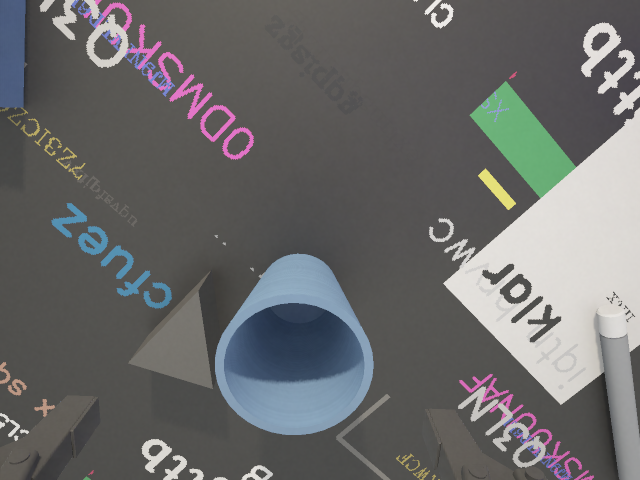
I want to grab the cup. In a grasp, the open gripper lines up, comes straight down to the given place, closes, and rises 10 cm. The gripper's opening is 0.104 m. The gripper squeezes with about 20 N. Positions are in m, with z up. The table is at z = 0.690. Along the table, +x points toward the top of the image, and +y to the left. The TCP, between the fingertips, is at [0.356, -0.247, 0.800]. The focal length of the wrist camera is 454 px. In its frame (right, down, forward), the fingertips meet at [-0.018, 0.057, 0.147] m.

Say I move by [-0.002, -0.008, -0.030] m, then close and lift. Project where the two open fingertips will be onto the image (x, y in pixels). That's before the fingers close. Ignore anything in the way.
[154, 365] and [423, 375]

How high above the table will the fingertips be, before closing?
0.081 m

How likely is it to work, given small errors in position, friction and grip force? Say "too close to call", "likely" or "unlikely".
too close to call
